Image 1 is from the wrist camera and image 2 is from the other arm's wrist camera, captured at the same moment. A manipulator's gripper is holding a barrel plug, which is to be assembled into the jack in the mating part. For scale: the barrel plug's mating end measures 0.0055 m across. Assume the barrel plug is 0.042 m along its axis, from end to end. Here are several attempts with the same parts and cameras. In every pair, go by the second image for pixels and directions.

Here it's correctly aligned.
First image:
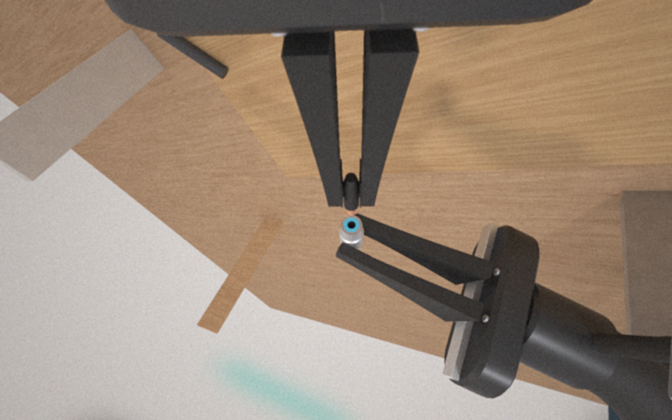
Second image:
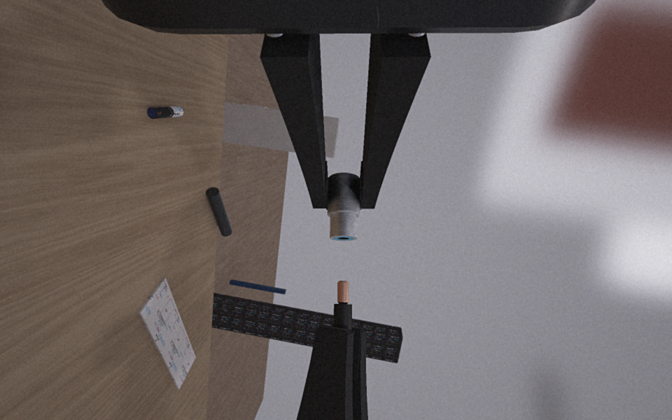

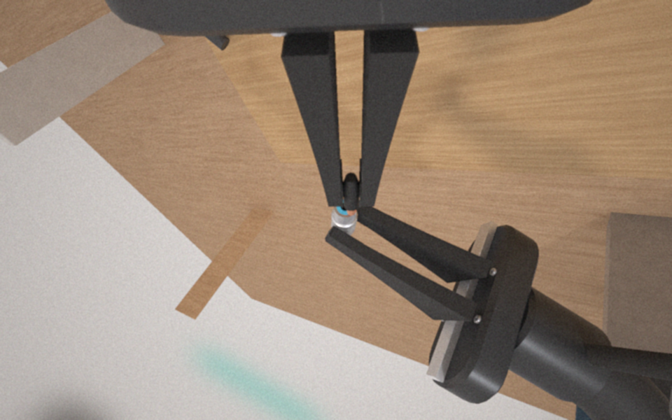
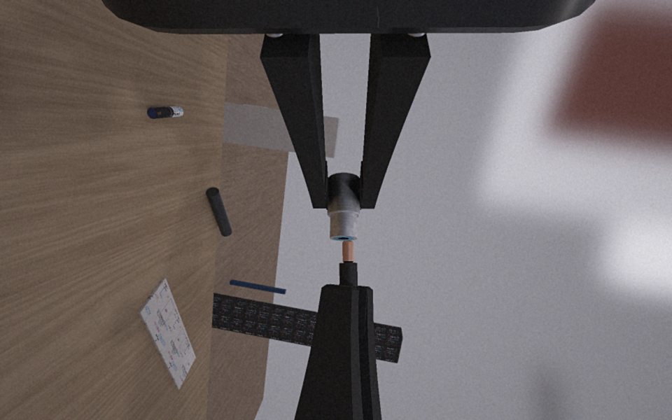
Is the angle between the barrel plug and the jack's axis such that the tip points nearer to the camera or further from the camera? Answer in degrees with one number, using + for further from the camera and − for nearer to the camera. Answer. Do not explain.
-3
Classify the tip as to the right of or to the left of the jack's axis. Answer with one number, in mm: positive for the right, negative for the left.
+2.2
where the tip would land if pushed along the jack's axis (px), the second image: (347, 236)

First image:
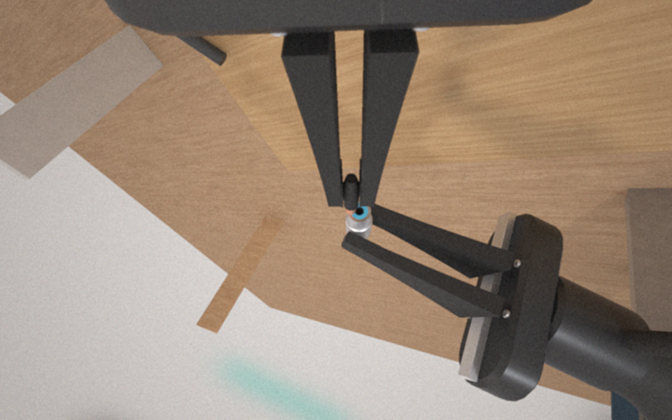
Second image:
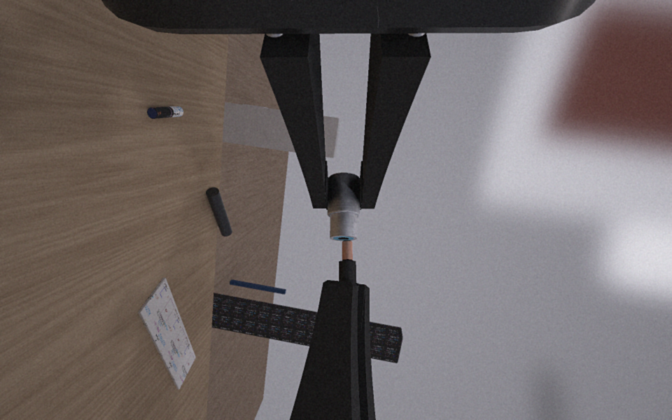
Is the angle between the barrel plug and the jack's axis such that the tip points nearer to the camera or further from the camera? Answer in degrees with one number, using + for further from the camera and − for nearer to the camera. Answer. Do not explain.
+1
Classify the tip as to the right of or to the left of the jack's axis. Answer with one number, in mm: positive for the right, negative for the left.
+1.9
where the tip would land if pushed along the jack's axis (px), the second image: (347, 240)

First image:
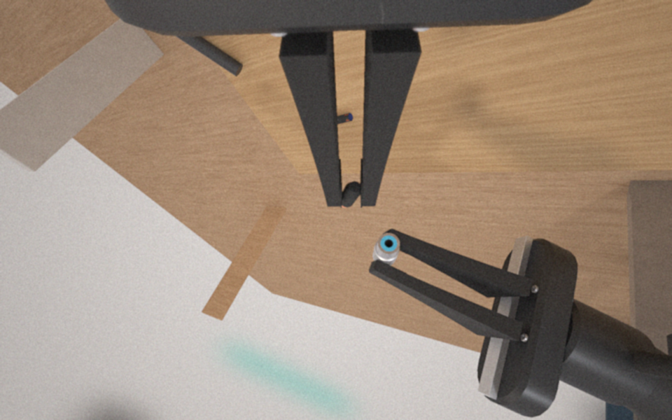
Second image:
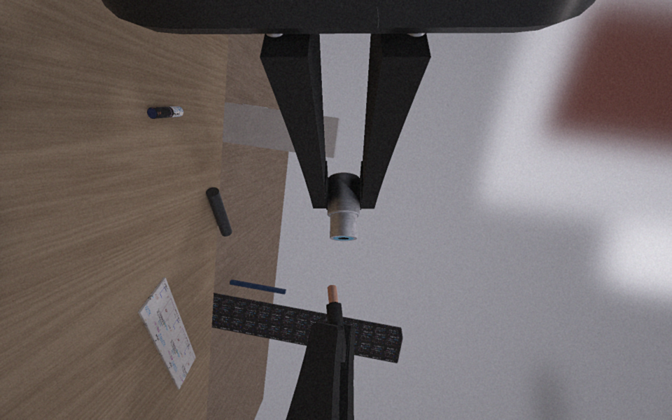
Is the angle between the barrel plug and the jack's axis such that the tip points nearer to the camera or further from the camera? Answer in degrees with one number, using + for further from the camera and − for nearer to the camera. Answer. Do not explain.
+12
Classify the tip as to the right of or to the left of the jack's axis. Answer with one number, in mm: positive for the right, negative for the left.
-6.1
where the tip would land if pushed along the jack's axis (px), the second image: (332, 249)

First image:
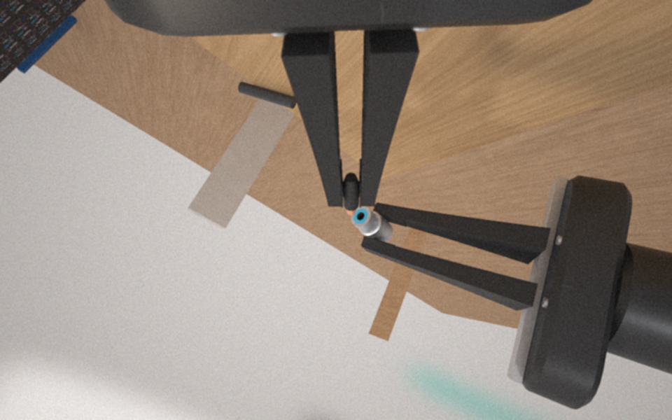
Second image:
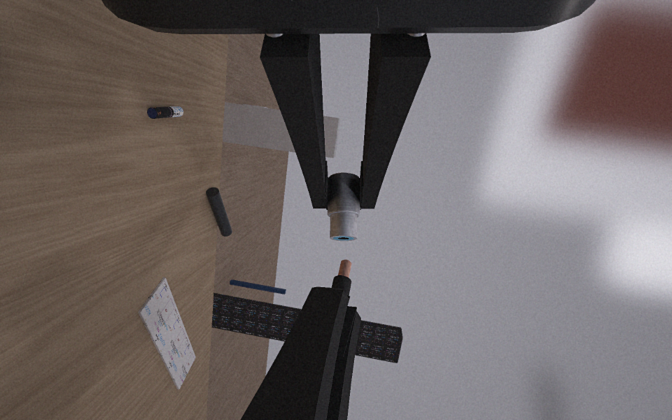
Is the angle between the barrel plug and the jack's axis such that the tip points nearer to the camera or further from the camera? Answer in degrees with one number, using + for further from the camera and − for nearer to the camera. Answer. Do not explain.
+27
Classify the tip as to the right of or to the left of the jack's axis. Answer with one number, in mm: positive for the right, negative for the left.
+1.6
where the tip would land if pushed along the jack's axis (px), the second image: (346, 238)

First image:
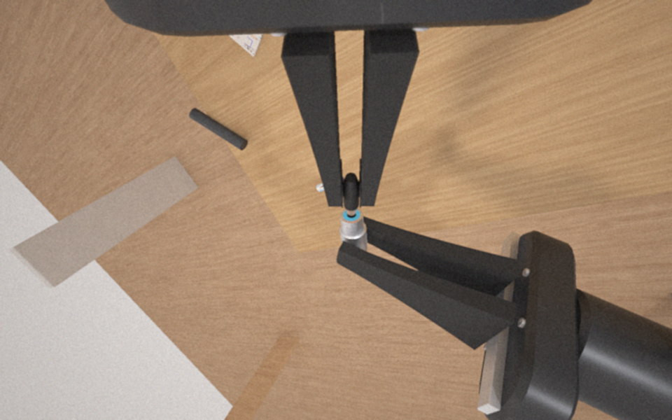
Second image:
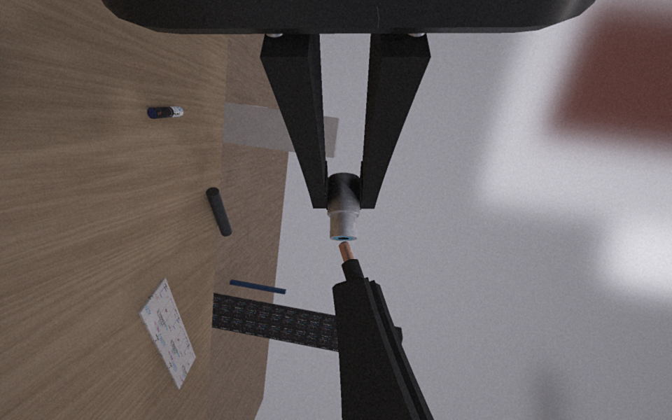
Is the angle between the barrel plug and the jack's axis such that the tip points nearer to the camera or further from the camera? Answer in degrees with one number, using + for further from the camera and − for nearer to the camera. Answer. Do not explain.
+12
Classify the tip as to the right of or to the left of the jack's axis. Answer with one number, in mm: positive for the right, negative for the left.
-0.1
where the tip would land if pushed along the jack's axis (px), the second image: (343, 238)
